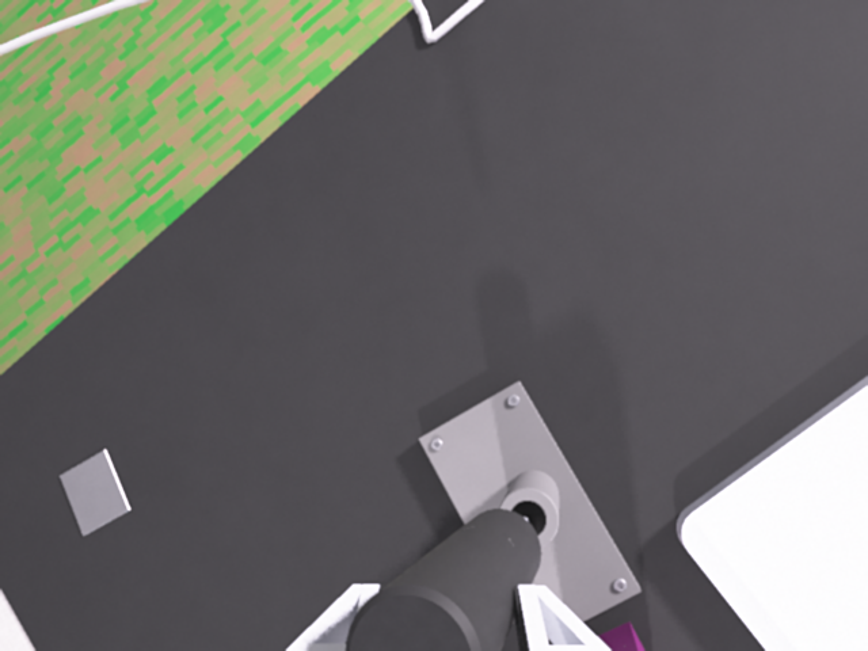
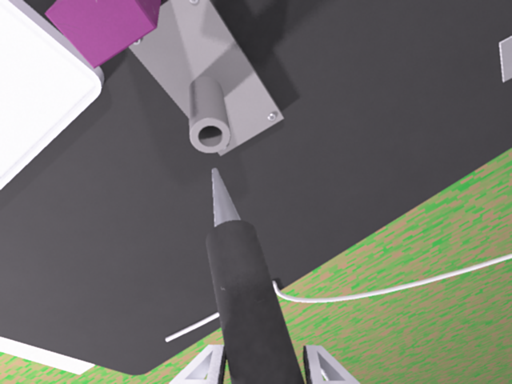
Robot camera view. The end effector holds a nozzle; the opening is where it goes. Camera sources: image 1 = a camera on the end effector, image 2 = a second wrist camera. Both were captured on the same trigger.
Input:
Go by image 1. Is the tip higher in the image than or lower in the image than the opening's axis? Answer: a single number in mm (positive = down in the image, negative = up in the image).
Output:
-3.5

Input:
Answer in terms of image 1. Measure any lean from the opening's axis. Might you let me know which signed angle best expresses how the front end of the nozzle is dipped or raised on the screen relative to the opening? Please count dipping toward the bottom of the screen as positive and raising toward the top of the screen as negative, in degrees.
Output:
+2°

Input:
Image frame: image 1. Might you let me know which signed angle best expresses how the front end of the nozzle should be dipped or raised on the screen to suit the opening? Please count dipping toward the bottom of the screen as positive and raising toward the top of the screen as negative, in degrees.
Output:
-2°
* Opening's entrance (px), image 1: (528, 519)
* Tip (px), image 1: (524, 521)
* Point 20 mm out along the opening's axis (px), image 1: (524, 533)
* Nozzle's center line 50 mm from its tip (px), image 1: (491, 561)
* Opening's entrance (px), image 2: (210, 136)
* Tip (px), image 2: (214, 170)
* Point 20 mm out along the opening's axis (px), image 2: (213, 161)
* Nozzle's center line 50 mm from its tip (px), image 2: (237, 262)
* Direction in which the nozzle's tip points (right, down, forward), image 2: [-0.23, -0.65, 0.73]
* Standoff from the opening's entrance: 21.4 mm
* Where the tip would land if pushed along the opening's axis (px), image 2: (211, 142)
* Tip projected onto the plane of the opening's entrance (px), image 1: (527, 507)

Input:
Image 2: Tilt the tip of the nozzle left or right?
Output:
Right

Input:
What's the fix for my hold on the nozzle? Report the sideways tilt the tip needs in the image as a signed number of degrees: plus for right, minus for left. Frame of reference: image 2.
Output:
4°
